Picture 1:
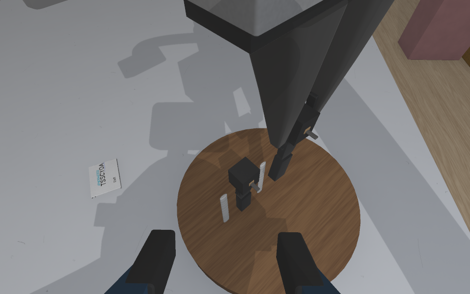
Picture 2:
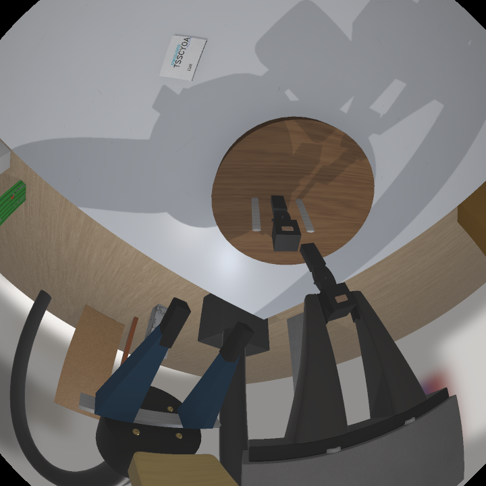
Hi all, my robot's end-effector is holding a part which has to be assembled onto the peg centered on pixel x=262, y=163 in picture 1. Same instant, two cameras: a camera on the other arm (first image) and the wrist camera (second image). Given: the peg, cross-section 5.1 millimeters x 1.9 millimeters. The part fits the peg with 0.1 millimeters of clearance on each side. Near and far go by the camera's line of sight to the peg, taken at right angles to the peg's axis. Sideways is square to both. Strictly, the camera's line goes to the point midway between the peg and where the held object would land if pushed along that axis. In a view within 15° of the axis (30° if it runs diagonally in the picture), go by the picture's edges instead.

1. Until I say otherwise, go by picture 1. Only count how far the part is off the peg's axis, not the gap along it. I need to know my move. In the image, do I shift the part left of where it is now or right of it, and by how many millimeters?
Left of it, 9.0 mm

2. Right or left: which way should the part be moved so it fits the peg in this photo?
left

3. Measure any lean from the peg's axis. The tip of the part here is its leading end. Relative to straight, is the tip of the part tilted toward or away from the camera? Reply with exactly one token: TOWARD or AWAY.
TOWARD

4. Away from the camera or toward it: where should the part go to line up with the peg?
Away from it

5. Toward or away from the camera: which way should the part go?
Away from the camera

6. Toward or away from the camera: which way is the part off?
Toward the camera

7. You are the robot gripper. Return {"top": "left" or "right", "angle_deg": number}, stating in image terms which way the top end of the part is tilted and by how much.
{"top": "right", "angle_deg": 6}
